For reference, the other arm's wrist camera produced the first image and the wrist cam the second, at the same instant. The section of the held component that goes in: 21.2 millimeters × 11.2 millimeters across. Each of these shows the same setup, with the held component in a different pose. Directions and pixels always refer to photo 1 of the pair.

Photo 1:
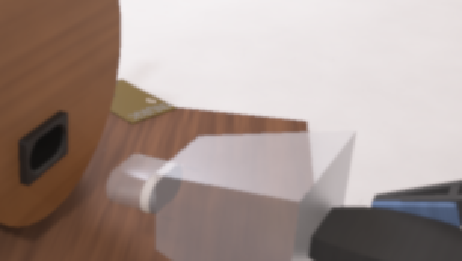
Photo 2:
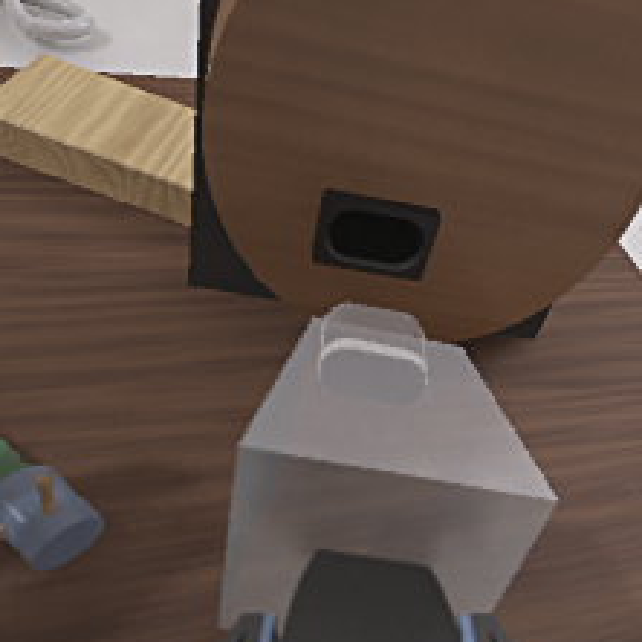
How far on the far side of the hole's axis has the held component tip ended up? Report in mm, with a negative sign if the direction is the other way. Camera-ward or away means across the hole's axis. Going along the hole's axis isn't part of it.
-0.8
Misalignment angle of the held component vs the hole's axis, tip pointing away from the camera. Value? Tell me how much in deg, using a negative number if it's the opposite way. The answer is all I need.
7

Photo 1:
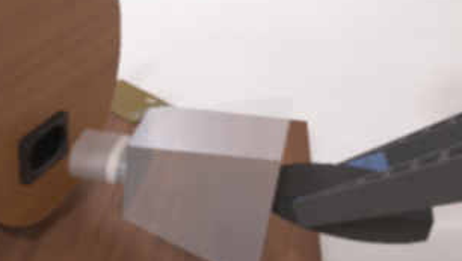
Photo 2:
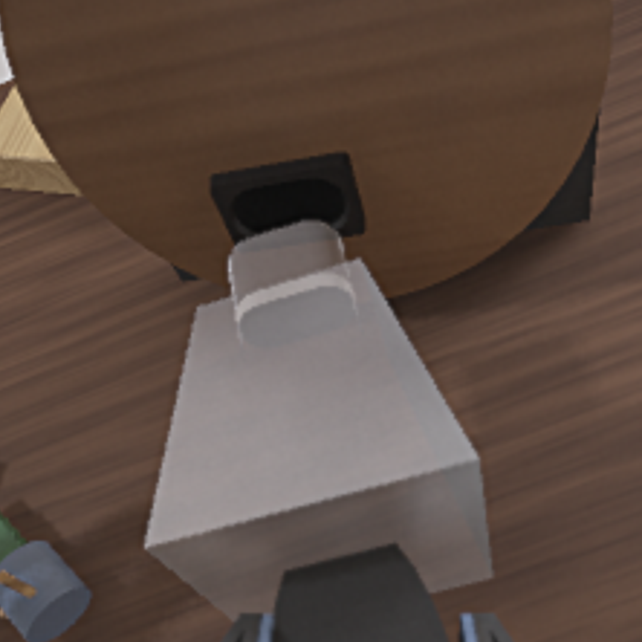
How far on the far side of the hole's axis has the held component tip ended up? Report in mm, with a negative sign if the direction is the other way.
-1.0
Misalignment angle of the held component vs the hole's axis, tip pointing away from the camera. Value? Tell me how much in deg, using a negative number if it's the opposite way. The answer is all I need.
-9

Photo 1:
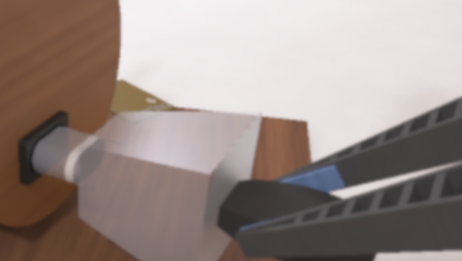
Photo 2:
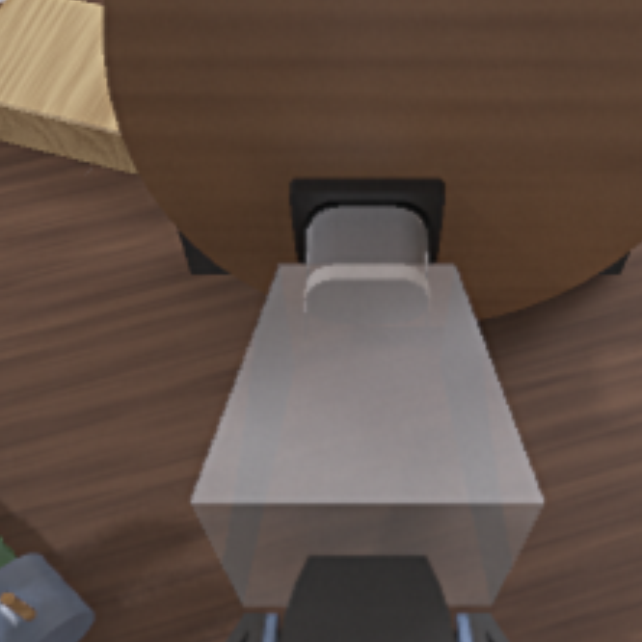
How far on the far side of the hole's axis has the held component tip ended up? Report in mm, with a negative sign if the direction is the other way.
0.0
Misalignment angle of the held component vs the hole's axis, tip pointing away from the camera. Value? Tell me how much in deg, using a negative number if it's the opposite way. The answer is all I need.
0

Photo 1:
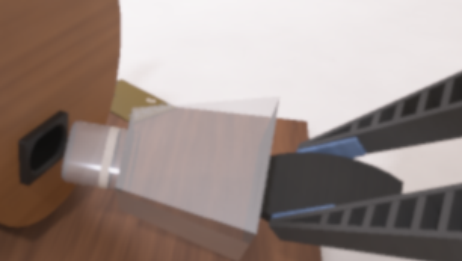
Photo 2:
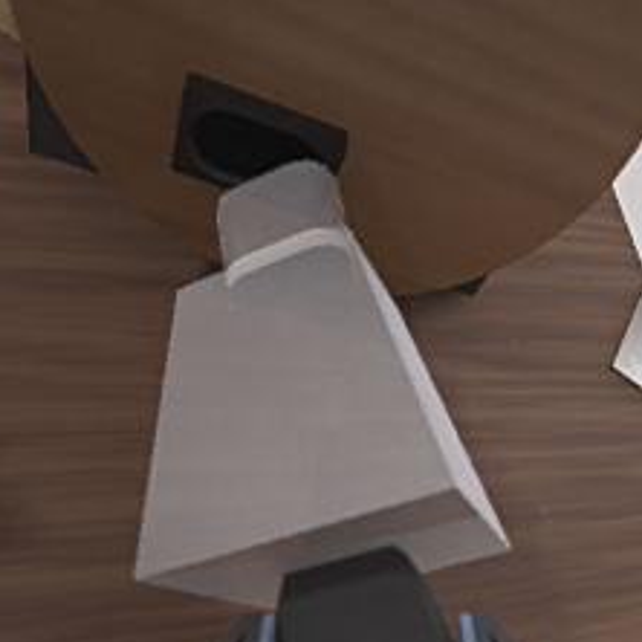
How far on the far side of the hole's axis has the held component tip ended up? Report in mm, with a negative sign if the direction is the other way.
3.8
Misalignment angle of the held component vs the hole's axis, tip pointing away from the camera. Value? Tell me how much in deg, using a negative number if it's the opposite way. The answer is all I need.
-16

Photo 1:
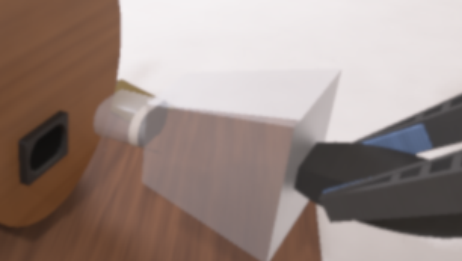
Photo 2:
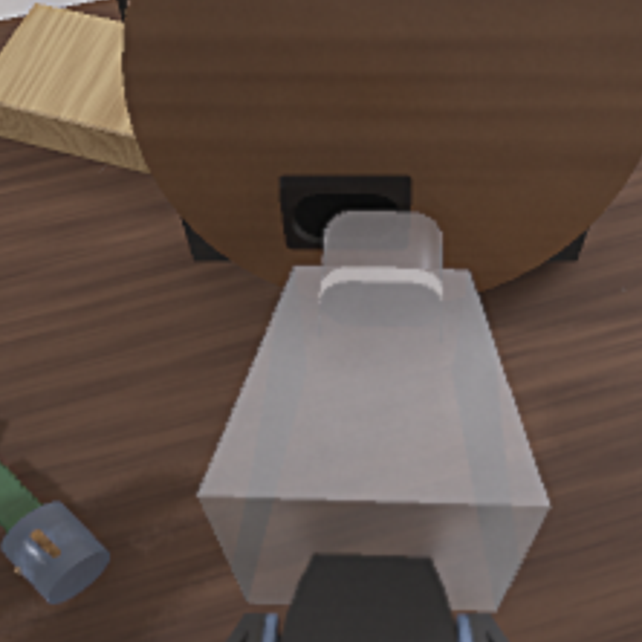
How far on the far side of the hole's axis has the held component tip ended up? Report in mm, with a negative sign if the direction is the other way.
-1.7
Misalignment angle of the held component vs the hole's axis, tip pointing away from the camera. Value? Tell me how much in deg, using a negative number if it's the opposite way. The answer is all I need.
2

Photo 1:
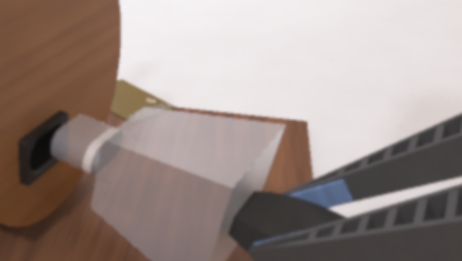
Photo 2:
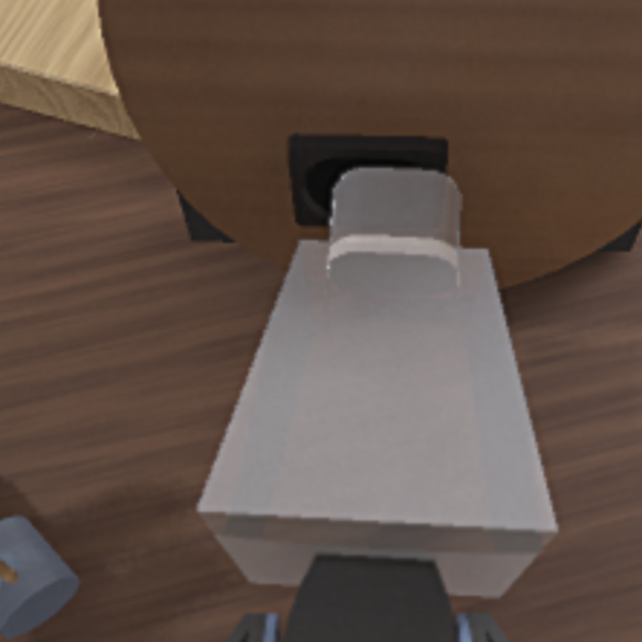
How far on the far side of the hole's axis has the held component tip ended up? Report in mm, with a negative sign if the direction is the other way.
2.2
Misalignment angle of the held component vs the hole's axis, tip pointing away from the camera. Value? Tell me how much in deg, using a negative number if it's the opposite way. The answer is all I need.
-2
